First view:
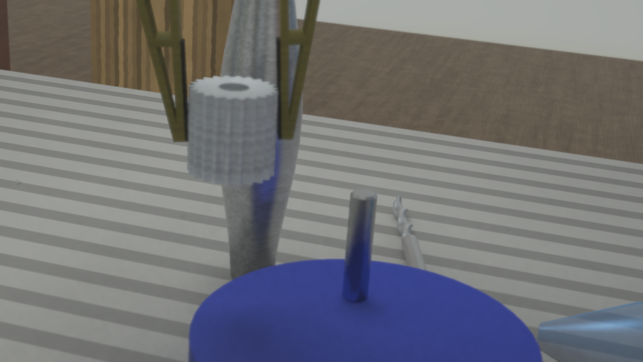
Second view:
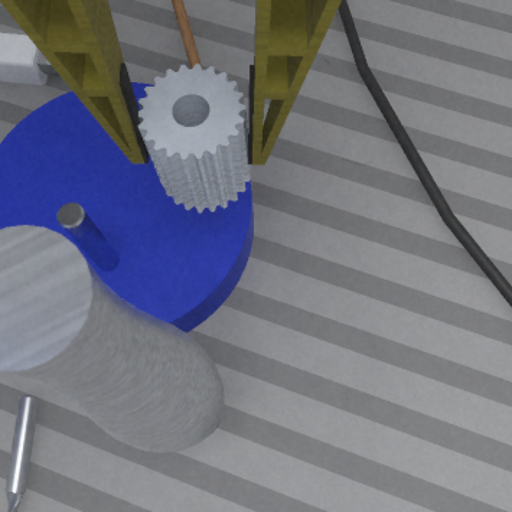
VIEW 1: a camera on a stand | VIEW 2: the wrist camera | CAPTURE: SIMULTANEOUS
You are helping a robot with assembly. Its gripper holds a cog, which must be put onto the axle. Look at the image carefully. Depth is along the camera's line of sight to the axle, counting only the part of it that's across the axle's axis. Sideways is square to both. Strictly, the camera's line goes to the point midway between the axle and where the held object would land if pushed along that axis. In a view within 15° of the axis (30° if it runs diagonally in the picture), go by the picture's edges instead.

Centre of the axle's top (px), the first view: (364, 192)
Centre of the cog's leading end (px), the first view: (230, 170)
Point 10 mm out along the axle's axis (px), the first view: (367, 160)
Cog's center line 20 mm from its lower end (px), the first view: (233, 100)
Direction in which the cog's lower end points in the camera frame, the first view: [-0.07, 0.93, 0.35]
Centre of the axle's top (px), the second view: (69, 214)
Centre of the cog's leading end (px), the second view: (205, 170)
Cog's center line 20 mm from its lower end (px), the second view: (193, 121)
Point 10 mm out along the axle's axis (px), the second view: (54, 195)
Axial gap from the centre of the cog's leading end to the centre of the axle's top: 8.1 mm
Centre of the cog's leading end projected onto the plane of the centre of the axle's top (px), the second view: (209, 187)
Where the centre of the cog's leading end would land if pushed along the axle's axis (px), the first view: (229, 198)

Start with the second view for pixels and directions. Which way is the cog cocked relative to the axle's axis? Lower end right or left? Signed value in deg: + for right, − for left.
0
